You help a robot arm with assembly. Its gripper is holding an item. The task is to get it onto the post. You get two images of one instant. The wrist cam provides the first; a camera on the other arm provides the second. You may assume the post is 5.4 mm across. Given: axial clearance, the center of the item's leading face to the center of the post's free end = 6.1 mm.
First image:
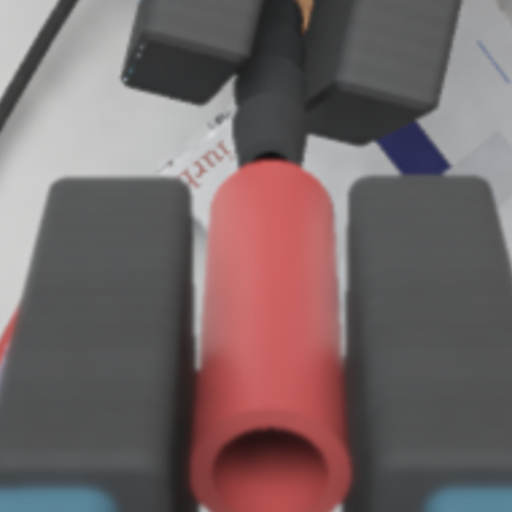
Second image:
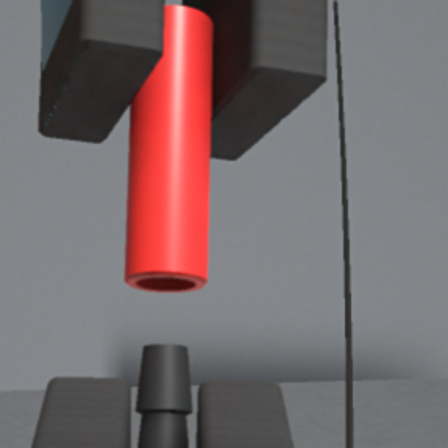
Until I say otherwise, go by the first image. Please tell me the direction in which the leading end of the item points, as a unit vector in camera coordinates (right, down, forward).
[0.01, -0.49, 0.87]
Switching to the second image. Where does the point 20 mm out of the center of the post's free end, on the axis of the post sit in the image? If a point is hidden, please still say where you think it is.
x=170, y=143
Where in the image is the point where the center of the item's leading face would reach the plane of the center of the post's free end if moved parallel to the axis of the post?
x=164, y=347
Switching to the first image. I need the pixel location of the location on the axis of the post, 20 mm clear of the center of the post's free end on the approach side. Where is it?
x=270, y=335
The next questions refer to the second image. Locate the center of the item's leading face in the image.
x=165, y=284
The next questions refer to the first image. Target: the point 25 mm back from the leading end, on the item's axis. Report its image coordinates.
x=270, y=460
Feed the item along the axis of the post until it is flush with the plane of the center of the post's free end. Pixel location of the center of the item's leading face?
x=271, y=170
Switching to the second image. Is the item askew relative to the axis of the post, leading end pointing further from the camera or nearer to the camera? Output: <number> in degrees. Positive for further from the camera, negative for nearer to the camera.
0
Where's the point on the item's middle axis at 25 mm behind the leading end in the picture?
x=172, y=36
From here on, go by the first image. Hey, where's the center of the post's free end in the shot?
x=270, y=169
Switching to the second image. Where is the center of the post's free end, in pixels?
x=165, y=347
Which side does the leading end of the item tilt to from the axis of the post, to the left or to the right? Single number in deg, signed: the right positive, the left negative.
0
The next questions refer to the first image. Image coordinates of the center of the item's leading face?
x=271, y=215
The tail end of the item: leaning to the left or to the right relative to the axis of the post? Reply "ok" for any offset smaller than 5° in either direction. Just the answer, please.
ok
